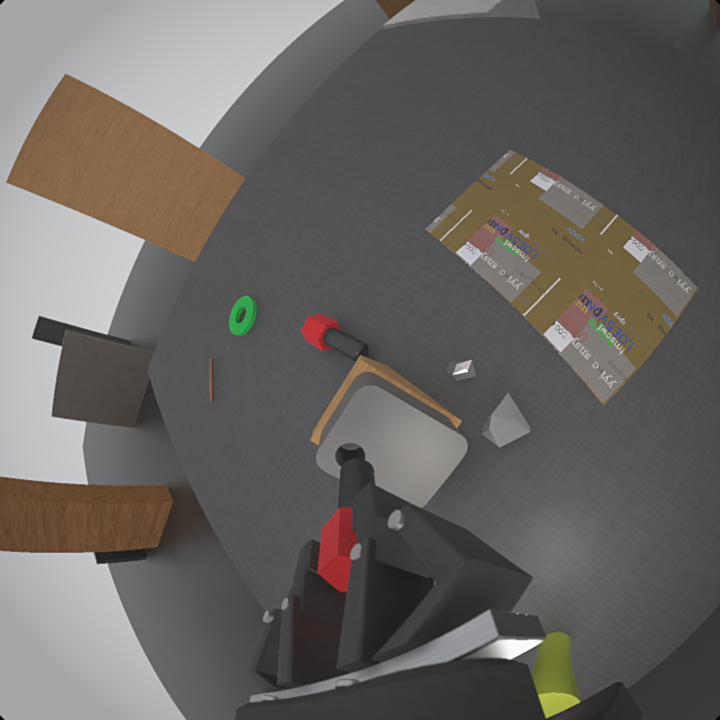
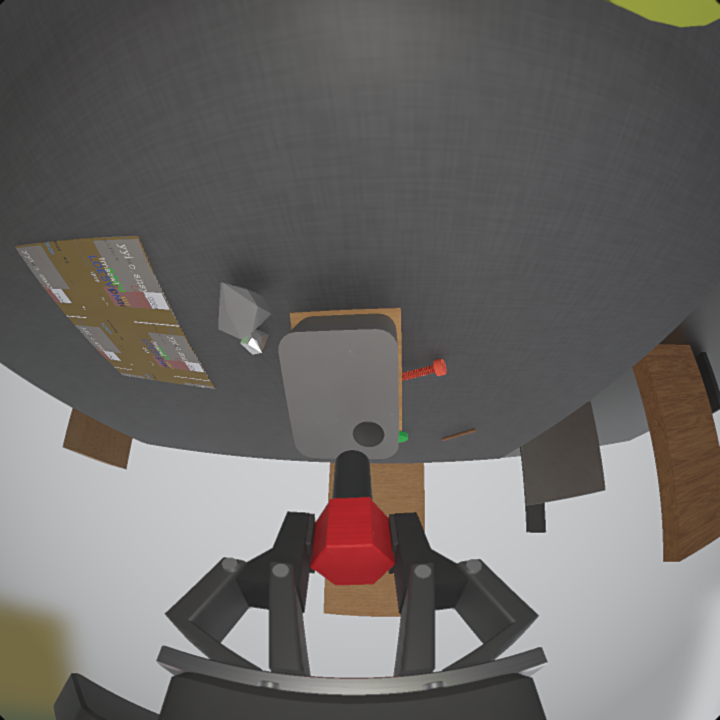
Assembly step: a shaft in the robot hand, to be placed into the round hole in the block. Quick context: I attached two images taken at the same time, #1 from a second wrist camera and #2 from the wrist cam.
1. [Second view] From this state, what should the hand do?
Swing the shaft's back end 6 degrees to the left and 5 degrees further from the camera, pivoting on its tip. Move the shaft 5.8 mm to the right and 0.6 mm nearer to the camera. Then slide it straight in.
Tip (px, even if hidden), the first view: (357, 469)
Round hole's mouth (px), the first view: (350, 456)
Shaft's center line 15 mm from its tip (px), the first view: (357, 490)
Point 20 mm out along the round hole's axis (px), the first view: (350, 475)
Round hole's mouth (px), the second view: (368, 434)
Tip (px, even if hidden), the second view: (352, 461)
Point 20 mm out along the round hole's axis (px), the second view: (365, 459)
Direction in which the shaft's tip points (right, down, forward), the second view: [-0.02, -0.30, 0.95]
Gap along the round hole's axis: 22.3 mm
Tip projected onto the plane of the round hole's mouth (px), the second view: (357, 434)
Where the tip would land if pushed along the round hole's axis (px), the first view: (356, 448)
